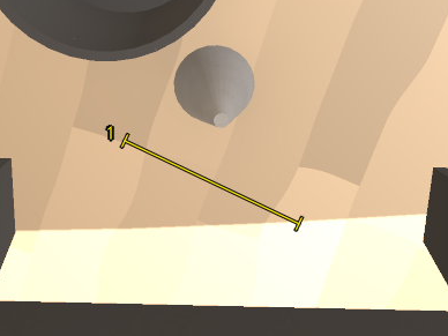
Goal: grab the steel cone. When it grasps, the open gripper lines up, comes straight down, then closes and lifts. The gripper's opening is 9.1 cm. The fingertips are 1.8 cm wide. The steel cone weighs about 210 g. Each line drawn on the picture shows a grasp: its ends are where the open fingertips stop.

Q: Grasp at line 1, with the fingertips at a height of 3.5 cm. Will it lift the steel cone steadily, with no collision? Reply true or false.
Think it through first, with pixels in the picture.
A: Open fingertips: (124, 140) and (298, 223)
Way in: clear.
Between the pads: nothing. They close 1.6 cm to the side of it.
Answer: false
